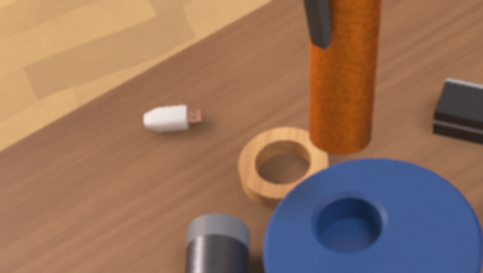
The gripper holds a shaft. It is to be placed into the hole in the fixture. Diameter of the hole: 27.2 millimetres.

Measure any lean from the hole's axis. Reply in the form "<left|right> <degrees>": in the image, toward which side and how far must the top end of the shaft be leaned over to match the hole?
left 5
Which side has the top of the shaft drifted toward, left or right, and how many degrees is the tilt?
Right, 5°
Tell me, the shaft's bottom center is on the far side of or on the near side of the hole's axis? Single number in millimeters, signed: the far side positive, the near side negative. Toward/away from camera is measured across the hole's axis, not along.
6
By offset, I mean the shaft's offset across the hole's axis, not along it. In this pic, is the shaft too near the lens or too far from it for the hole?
Too far
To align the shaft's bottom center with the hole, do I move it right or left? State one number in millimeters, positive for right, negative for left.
1
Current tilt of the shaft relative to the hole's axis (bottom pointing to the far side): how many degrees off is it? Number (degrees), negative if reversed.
-13
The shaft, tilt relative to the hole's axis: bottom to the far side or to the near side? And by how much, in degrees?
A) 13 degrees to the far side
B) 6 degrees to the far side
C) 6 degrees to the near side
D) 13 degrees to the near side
D
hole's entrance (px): (349, 221)
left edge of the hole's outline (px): (315, 224)
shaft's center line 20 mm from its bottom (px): (342, 87)
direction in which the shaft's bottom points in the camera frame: [-0.03, 0.66, 0.75]
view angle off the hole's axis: 35 degrees
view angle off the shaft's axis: 55 degrees
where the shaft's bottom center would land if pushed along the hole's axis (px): (345, 209)
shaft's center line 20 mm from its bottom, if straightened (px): (337, 96)
